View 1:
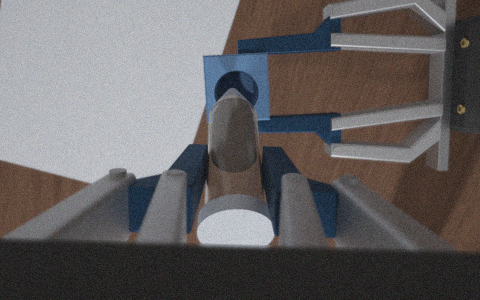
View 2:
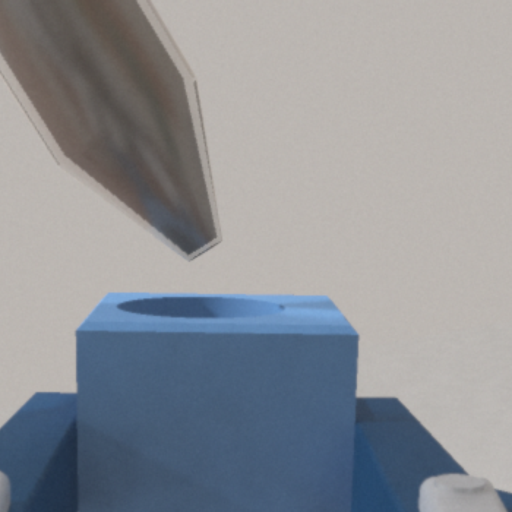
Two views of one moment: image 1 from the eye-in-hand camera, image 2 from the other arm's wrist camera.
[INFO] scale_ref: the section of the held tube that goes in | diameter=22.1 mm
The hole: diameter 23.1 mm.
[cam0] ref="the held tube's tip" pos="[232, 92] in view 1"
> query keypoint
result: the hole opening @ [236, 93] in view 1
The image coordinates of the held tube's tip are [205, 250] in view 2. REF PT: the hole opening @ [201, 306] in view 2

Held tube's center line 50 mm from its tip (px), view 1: [234, 163]
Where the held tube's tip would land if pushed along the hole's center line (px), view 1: [232, 92]
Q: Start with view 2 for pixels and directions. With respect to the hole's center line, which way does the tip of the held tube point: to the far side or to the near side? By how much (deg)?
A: Near side, 1.4 deg
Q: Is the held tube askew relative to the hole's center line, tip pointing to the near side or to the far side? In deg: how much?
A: Near side, 1.4 deg
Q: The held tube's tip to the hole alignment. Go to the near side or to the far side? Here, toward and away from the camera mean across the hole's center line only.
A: Near side
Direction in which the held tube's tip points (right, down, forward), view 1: [-0.03, -0.68, 0.73]
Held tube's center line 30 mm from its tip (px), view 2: [85, 55]
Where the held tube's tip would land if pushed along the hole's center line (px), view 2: [204, 304]
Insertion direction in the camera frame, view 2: [-0.02, 0.97, 0.24]
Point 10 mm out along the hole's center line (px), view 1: [236, 93]
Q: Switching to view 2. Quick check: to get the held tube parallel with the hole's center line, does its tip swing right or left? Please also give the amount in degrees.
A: Left, 32.5 deg
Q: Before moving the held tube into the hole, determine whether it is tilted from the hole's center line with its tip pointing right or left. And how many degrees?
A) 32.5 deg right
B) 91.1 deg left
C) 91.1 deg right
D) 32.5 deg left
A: A
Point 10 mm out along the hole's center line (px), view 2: [201, 232]
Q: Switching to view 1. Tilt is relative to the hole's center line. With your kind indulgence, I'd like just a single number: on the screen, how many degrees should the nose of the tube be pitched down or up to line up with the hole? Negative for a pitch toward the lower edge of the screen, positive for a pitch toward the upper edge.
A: -32.5°
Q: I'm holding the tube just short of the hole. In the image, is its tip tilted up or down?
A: Up
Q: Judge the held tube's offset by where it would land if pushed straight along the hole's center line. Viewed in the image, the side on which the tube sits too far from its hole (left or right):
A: Left
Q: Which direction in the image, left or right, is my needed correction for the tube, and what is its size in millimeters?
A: Right, 2.1 mm
